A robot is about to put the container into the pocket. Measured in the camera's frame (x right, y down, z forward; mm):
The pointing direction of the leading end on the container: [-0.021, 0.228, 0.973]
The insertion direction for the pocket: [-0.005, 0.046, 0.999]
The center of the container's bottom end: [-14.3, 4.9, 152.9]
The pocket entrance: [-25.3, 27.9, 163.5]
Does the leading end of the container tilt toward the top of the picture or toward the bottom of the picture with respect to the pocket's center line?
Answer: Down
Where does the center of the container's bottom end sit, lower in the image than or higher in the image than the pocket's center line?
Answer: Higher
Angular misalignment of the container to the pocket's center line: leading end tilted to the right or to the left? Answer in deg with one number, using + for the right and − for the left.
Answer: -1
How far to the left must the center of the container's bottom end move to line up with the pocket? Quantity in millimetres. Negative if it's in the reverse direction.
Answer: 10.9
